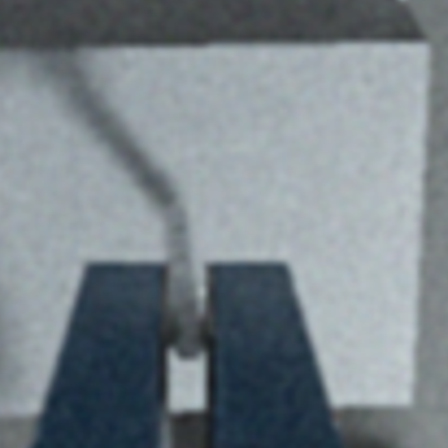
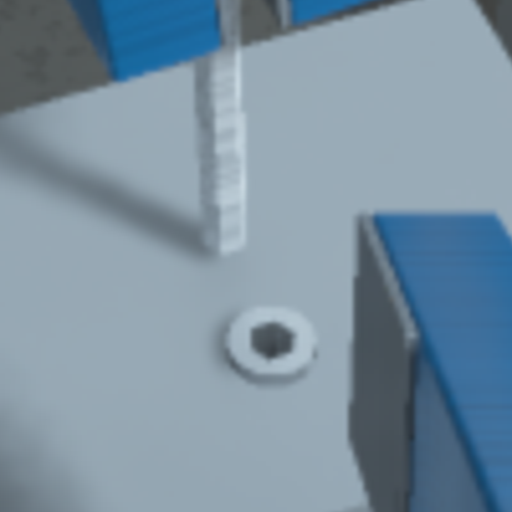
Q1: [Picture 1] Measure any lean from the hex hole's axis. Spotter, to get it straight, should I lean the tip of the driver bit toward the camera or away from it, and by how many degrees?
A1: Toward the camera, 2°
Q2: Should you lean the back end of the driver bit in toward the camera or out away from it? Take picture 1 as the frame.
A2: away
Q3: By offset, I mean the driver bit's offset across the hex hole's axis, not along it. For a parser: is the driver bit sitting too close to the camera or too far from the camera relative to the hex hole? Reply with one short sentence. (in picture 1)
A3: It is too close to the camera.
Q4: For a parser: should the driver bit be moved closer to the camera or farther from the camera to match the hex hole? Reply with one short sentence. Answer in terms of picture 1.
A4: It should be moved farther from the camera.
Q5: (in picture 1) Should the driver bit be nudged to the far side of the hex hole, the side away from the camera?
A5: Yes
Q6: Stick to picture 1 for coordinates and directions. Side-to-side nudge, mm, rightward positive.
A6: -1.5 mm
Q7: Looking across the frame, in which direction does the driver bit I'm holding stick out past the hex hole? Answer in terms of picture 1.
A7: To the right.
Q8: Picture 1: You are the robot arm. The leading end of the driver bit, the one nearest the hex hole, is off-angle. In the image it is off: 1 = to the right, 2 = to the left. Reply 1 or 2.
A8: 1
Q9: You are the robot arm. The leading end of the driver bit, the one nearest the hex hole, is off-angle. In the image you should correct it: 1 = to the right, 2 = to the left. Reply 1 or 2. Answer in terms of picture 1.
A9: 2
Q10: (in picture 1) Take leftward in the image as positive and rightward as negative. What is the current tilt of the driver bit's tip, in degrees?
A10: -2°
